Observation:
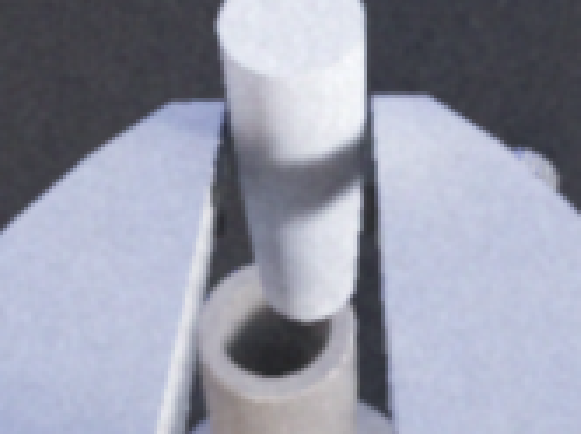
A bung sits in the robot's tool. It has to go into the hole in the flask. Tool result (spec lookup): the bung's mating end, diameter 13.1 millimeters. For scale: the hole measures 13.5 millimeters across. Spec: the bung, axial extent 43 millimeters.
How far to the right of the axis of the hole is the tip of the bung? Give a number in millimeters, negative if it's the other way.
+4.1

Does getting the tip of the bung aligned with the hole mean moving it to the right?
no

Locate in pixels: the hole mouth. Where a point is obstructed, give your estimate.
(275, 326)

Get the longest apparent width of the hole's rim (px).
114

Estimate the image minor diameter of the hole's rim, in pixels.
100

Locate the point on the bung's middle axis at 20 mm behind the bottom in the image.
(300, 169)

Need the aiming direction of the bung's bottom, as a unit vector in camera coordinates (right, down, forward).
[0.02, 0.75, 0.66]

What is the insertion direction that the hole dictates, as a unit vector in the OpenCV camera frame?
[0.02, 0.75, 0.66]

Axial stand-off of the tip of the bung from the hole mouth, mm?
10.1 mm

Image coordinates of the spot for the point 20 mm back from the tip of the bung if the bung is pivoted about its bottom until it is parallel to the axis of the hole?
(300, 170)

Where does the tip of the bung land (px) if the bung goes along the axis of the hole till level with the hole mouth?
(310, 326)

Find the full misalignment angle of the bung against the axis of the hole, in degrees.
1
